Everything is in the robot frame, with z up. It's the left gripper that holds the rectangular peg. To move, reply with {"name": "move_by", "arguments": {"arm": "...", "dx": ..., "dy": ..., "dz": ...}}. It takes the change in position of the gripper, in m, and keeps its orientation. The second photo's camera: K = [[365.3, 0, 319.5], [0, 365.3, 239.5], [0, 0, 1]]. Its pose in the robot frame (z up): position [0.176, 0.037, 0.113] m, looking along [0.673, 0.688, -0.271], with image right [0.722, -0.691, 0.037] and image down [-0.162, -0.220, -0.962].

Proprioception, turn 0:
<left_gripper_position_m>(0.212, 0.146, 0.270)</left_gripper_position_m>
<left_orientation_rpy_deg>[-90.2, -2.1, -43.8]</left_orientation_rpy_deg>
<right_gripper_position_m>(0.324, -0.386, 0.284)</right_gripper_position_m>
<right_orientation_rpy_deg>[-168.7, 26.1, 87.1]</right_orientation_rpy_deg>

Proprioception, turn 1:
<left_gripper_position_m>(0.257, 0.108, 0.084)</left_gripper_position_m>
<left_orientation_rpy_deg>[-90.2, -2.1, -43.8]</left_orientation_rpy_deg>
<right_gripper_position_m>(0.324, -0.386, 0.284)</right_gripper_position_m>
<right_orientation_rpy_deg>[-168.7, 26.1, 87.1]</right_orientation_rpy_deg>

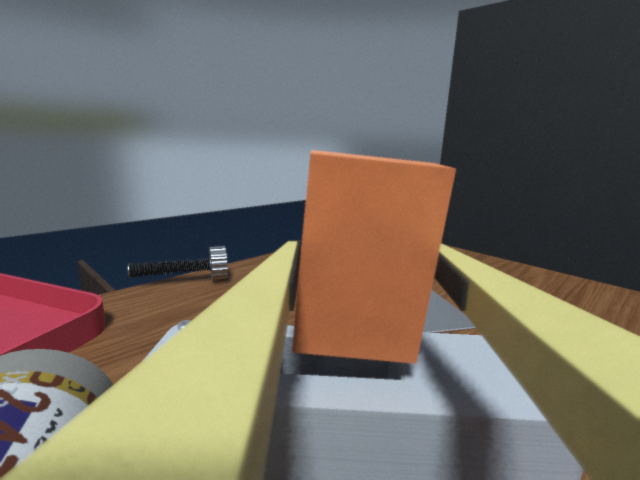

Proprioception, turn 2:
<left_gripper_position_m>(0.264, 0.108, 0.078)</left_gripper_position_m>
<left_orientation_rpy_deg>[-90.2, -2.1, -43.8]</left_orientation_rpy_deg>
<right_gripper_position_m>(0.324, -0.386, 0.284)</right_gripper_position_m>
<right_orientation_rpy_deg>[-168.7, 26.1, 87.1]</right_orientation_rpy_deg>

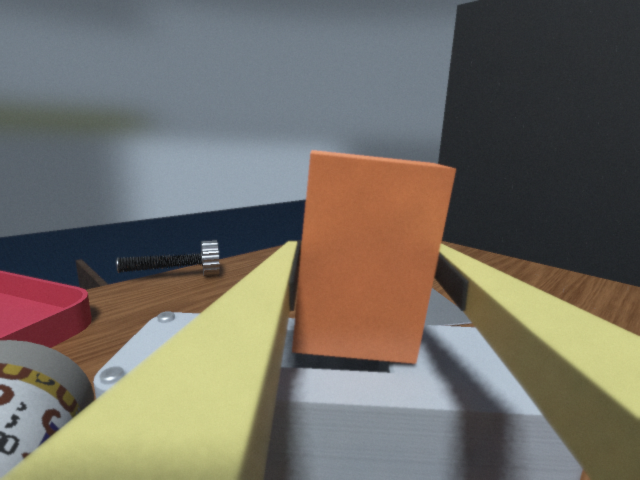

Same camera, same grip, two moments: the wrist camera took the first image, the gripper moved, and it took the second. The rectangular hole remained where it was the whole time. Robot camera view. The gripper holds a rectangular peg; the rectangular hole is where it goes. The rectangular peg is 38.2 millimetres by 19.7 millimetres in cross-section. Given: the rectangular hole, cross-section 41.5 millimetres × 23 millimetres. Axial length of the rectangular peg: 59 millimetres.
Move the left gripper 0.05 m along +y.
{"name": "move_by", "arguments": {"arm": "left", "dx": 0.000, "dy": 0.050, "dz": 0.000}}
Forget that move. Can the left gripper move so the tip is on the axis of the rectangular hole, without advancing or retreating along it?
{"name": "move_by", "arguments": {"arm": "left", "dx": -0.006, "dy": 0.007, "dz": 0.000}}
